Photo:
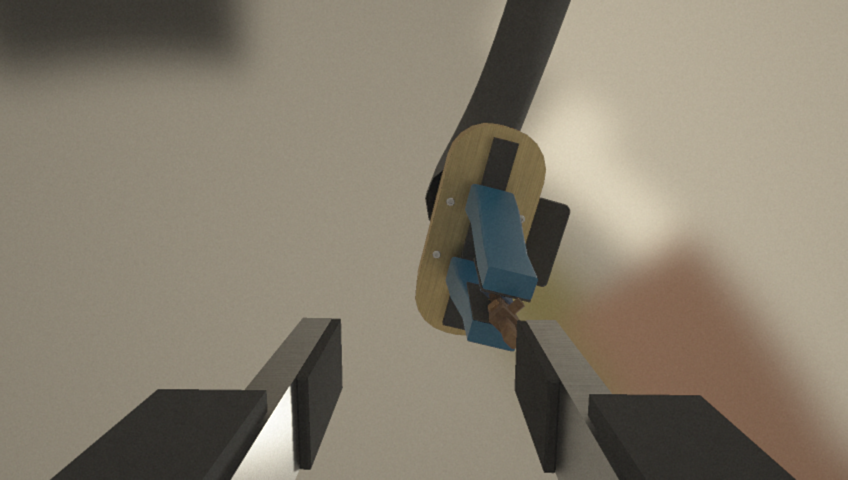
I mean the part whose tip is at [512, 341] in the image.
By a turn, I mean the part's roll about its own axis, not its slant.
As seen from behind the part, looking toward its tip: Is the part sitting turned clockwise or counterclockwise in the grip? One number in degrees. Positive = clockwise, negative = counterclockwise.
-32
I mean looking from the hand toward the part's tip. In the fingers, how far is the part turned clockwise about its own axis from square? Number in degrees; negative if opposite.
-32
